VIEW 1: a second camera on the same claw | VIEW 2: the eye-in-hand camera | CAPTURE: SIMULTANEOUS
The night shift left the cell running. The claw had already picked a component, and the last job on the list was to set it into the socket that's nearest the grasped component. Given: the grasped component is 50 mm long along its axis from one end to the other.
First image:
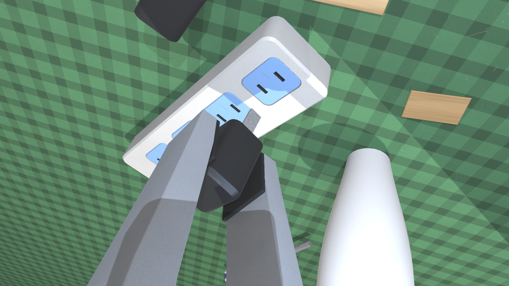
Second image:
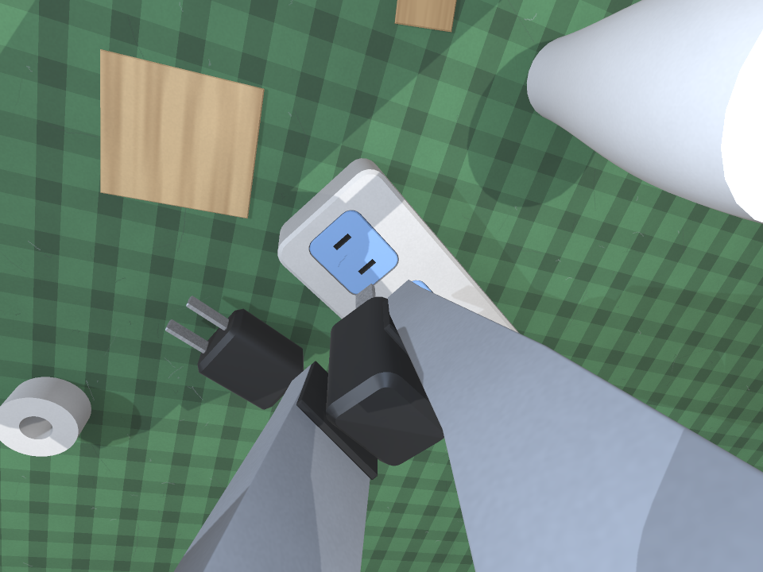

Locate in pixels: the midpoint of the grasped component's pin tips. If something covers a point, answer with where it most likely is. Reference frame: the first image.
(247, 118)

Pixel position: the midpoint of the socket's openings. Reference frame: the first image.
(270, 82)

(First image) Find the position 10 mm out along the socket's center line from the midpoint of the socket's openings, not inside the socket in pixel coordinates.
(266, 95)

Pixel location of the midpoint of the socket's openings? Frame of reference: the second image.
(354, 254)

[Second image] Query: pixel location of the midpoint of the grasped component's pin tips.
(378, 303)

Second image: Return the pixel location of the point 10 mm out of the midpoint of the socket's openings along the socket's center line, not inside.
(358, 266)

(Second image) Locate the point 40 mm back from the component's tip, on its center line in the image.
(387, 396)

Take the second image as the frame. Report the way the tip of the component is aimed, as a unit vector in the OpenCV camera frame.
[-0.06, -0.51, 0.86]

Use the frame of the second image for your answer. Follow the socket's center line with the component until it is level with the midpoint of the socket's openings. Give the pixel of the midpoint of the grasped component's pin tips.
(369, 273)

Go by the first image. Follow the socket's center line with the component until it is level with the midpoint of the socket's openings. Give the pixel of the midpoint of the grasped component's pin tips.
(257, 89)

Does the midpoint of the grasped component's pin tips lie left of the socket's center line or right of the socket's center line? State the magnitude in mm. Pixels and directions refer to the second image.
right, 3 mm

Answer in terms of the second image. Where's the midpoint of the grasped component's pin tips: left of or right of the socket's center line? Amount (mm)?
right, 3 mm

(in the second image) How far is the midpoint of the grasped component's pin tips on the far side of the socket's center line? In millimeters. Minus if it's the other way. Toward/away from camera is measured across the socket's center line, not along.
9

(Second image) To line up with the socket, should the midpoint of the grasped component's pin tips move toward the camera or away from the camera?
toward

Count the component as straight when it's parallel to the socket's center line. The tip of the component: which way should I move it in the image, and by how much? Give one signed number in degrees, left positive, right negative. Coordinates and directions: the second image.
7°

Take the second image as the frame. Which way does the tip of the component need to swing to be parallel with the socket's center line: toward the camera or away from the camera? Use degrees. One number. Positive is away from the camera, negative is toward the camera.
4

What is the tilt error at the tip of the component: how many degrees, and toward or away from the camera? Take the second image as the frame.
4° toward the camera

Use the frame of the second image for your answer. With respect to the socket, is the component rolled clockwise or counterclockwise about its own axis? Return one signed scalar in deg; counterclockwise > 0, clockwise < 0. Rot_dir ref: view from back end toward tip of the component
0

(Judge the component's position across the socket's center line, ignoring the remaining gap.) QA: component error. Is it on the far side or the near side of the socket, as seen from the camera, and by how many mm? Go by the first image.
Far side, 7 mm

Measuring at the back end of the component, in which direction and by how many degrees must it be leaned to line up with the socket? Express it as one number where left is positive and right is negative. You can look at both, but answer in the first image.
-7°

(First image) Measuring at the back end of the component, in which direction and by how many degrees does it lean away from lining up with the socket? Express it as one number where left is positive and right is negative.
+7°
